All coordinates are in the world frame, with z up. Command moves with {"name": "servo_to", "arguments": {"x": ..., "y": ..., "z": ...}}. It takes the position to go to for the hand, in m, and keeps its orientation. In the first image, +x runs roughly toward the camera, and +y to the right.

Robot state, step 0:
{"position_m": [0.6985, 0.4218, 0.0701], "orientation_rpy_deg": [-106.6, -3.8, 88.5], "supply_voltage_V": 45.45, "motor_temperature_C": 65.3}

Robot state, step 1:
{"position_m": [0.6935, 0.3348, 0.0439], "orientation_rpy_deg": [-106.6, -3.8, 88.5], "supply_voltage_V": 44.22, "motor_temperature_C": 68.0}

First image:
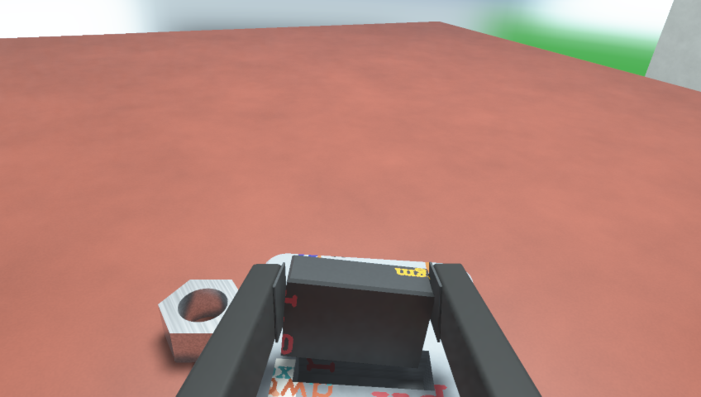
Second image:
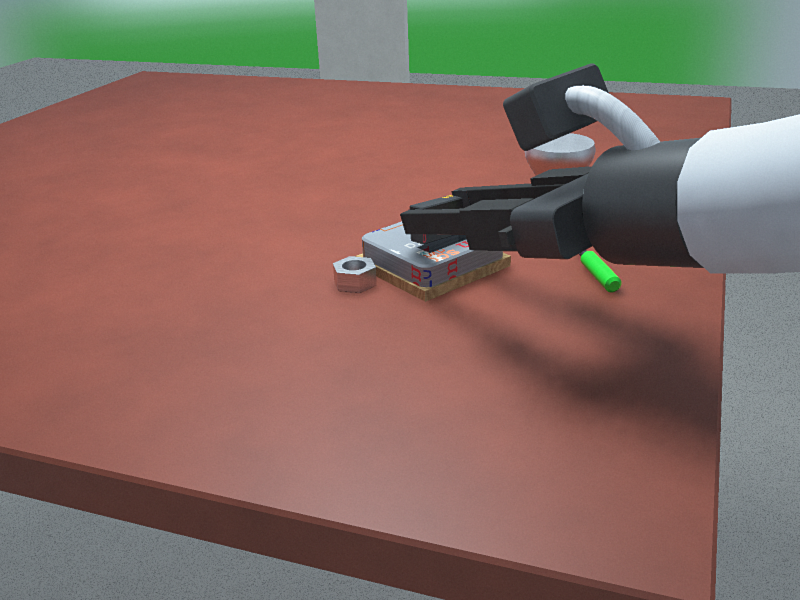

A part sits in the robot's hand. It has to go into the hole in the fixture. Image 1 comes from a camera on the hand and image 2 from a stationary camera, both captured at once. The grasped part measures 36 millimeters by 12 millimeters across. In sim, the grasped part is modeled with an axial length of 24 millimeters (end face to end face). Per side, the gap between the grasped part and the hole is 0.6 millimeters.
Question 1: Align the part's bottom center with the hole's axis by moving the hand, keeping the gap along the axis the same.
{"name": "servo_to", "arguments": {"x": 0.6959, "y": 0.3389, "z": 0.0439}}

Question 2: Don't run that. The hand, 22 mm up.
{"name": "servo_to", "arguments": {"x": 0.6935, "y": 0.3348, "z": 0.0659}}

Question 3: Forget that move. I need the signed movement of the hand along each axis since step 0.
[-0.0050, -0.0870, -0.0262]
